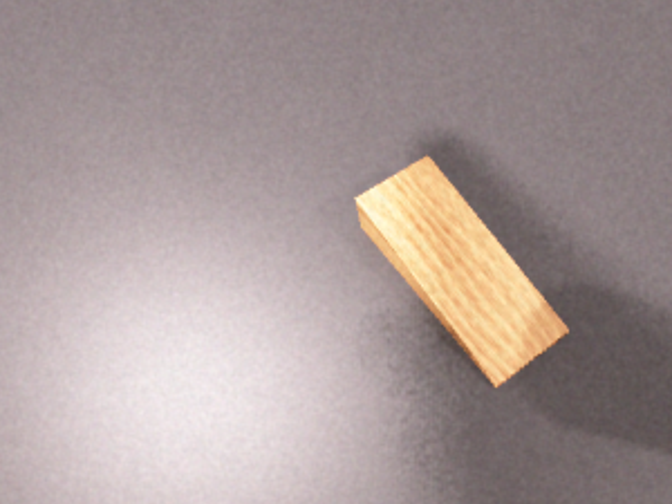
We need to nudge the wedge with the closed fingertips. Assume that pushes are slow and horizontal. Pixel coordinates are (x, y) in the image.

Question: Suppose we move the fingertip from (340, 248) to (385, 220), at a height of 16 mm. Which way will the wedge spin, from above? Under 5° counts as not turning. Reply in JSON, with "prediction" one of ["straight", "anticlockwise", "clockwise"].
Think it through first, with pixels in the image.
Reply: In the image, it goes mostly right.
The center of mass is at (441, 248). Projected to the push's height, it's at (441, 240).
The push's line passes above the center of mass.
Pushing right, above the center of mass, turns it clockwise.
Answer: {"prediction": "clockwise"}
